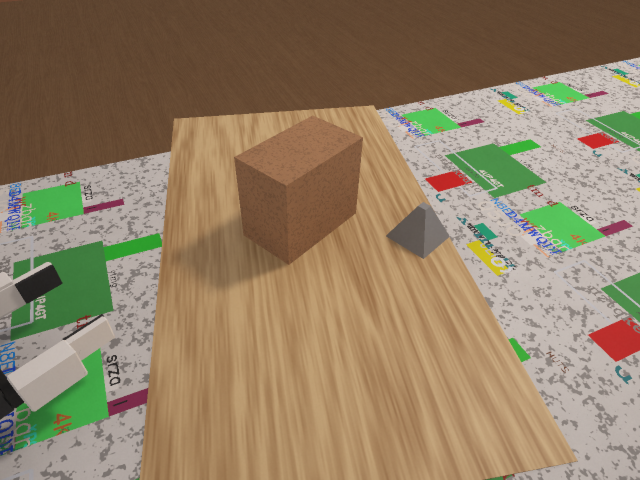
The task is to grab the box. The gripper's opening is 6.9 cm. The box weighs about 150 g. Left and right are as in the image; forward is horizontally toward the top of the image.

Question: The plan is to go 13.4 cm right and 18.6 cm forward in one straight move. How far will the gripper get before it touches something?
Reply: About 15.9 cm
